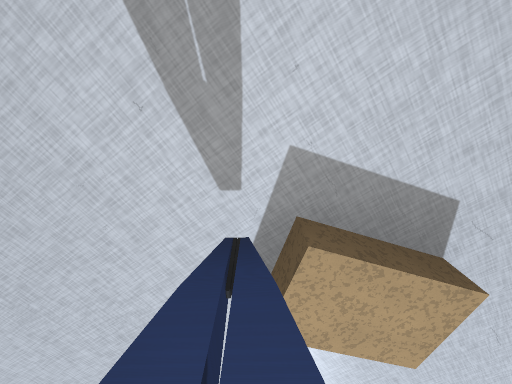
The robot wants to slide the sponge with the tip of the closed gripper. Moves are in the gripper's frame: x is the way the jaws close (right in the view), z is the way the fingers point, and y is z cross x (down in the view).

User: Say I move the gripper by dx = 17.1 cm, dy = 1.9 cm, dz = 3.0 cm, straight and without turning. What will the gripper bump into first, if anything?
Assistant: The sponge

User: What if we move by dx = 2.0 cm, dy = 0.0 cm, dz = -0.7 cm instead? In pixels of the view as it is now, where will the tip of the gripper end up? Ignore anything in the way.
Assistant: [279, 248]
